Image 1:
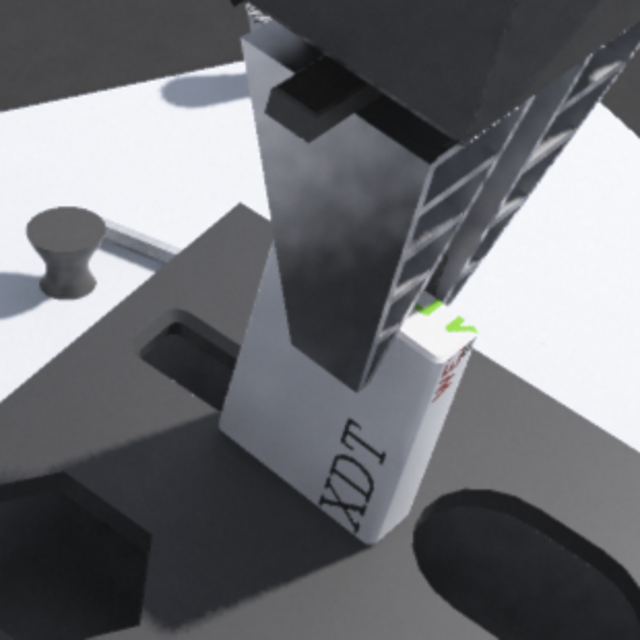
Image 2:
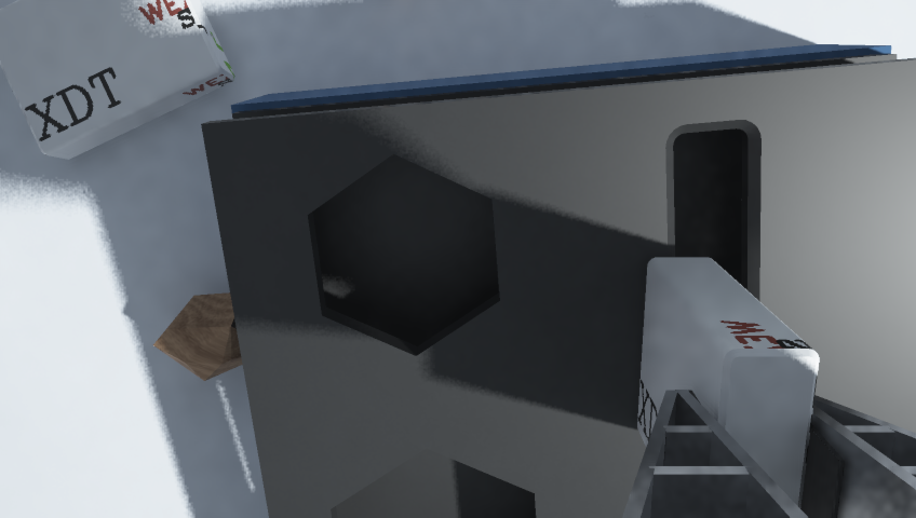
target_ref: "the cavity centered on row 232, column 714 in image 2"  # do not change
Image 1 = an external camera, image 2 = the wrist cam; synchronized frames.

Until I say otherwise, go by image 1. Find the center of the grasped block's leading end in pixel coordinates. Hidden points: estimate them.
[311, 470]
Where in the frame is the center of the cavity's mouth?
[236, 382]
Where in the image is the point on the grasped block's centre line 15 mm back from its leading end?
[328, 420]
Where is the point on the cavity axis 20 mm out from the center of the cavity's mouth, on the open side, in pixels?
[256, 315]
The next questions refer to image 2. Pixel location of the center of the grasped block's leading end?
[674, 346]
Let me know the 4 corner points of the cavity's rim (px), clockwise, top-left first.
[675, 135], [751, 128], [750, 323], [678, 329]
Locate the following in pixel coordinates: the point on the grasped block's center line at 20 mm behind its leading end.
[700, 384]
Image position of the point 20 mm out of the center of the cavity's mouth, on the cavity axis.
[746, 257]
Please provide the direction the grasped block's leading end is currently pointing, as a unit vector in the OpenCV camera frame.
[0.00, -0.27, 0.96]
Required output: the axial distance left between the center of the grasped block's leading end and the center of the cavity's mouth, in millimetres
0
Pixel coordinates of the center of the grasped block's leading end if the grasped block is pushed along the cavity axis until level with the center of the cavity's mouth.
[673, 346]
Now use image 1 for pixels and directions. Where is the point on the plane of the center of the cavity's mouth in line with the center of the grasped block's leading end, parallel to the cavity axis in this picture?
[311, 471]
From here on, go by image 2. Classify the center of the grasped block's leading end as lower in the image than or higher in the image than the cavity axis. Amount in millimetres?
25 mm lower
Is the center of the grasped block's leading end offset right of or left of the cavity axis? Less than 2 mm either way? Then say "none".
Left
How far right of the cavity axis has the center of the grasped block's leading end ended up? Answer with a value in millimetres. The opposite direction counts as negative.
-7
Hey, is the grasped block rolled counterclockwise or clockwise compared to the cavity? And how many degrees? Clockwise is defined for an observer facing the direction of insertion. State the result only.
5° clockwise
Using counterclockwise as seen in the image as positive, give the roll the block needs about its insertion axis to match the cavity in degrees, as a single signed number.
5
